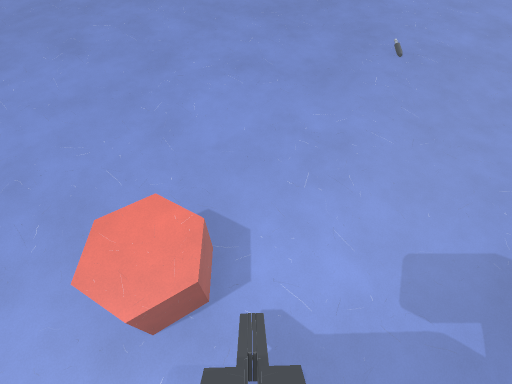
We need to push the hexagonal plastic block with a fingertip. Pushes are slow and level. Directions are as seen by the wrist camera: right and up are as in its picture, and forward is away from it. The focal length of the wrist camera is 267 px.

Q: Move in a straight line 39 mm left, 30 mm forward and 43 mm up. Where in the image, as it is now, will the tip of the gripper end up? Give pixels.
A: [193, 237]

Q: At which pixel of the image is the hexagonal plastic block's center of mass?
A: [154, 262]

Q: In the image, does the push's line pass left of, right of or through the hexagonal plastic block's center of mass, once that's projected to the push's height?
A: Right of it

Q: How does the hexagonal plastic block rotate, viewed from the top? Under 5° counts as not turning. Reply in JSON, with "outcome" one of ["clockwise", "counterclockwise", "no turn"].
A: {"outcome": "counterclockwise"}

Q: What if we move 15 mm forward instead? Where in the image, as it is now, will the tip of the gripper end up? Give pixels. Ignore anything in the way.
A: [252, 312]

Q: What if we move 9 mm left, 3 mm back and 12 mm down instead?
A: [236, 348]
